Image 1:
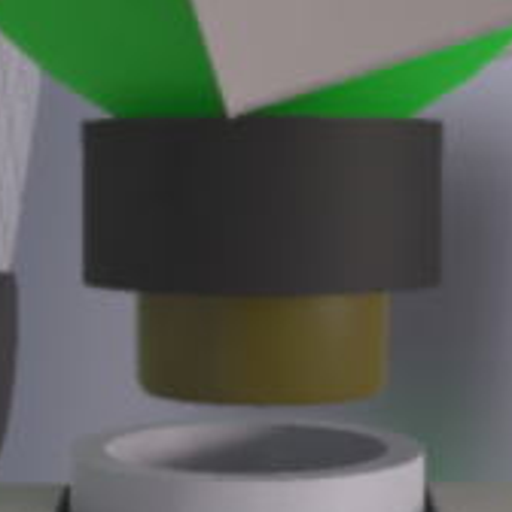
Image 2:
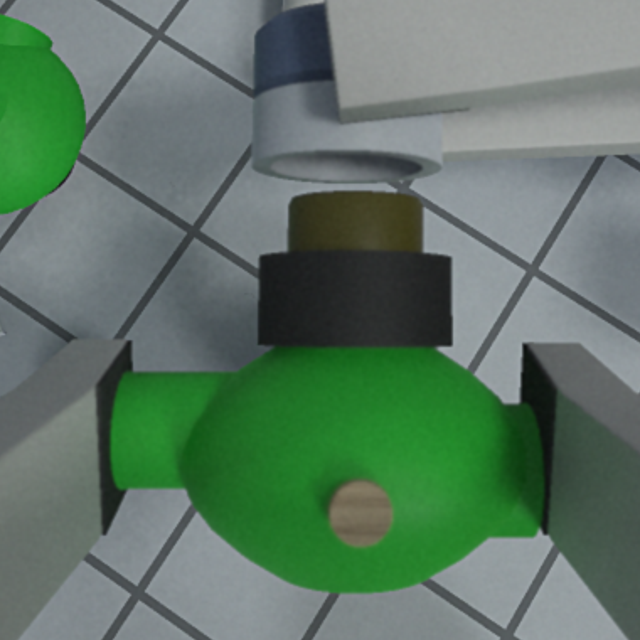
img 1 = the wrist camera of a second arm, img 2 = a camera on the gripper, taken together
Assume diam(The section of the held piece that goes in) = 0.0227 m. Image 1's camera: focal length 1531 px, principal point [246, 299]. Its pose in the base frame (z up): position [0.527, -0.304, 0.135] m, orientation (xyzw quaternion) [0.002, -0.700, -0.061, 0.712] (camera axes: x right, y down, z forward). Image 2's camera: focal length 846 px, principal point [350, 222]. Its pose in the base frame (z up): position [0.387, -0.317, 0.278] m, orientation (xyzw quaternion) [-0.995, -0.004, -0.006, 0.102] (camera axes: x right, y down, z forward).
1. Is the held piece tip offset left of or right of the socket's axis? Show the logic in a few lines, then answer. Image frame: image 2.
Tip at [355, 200], socket at [346, 168]
Gap along the axis ≈ 5.6 mm
Pushed straight in, it lands at [355, 167]
Its miss has a component of 9.2 px right
Scale that way ≈ 5.9 px/mm
Offset = 9.2 / 5.9 = 1.6 mm
Answer: right
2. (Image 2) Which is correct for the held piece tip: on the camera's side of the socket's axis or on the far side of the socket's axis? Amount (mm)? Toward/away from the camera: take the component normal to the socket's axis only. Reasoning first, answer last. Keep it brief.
Image 2: tip at [355, 200], socket at [346, 168]
Image 1: tip at [261, 388], socket at [246, 446]
Let g be the gap along the axis, d the offset away from image 2's camera, and s the offset to the right in image 2
s ≈ 1.6 mm
In image 2 it looks 5.3 mm out along the axis: 0.98 g + 0.18 d = 5.3
In image 1 it looks 1.3 mm across the axis (right is positive): -1.0 d + 0.03 s = 1.3
Solving: g = 5.6 mm, d = -1.3 mm
Answer: camera's side, 1.3 mm
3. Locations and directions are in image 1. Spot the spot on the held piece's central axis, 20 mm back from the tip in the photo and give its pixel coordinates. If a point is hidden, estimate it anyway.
[261, 167]
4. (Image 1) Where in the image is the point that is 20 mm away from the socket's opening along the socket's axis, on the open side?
[246, 229]
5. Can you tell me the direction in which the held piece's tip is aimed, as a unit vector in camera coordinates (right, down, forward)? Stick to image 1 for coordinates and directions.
[0.00, 1.00, 0.08]
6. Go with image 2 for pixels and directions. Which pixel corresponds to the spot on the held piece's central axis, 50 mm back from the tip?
[353, 507]
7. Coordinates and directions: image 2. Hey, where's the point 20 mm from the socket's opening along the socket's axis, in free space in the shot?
[345, 286]
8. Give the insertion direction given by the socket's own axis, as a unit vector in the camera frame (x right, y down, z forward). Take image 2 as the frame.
[0.01, -0.99, 0.12]
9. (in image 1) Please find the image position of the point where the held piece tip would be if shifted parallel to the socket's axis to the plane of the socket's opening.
[261, 449]
